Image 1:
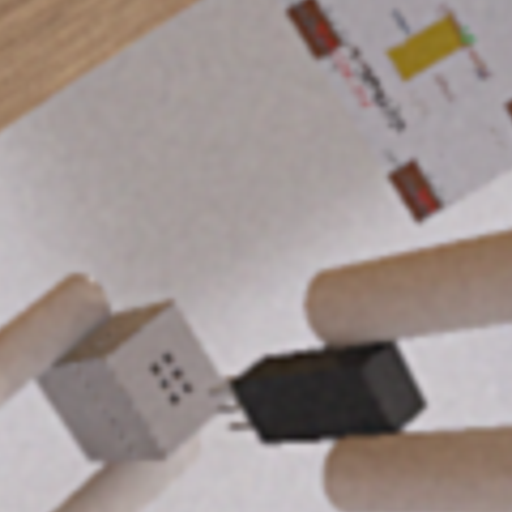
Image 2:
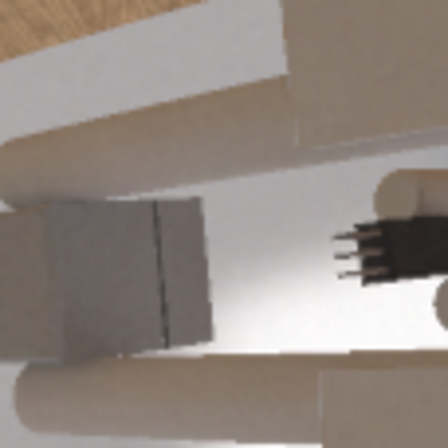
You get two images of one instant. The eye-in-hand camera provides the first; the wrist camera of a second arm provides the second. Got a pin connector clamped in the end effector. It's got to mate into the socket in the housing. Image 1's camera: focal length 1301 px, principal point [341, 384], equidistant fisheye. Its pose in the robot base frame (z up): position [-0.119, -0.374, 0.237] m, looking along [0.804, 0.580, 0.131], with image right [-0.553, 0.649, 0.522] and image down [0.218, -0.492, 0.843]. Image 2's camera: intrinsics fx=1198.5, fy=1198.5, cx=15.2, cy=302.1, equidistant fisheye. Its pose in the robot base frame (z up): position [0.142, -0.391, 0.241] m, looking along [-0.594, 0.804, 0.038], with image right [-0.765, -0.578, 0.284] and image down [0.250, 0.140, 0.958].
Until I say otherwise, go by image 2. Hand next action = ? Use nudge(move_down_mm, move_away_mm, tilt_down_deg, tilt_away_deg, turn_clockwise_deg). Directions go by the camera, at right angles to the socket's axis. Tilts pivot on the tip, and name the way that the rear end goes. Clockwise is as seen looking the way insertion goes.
nudge(0.1, 8.8, 0, 0, -3)
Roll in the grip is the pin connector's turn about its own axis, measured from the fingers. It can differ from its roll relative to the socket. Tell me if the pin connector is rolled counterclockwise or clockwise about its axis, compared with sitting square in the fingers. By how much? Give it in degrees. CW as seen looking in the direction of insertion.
counterclockwise, 28°
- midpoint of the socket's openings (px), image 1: [171, 378]
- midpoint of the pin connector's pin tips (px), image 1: [227, 404]
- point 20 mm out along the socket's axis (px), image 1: [254, 366]
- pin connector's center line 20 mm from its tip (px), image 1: [331, 393]
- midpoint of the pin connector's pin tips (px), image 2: [344, 255]
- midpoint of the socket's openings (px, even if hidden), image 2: [168, 272]
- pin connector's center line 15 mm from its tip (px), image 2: [408, 249]
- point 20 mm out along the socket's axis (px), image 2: [274, 263]
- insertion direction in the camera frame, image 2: [-0.80, 0.08, -0.59]
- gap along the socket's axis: 24 mm
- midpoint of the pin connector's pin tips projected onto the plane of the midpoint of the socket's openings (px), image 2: [219, 267]
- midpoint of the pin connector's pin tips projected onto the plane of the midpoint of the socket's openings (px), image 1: [127, 414]
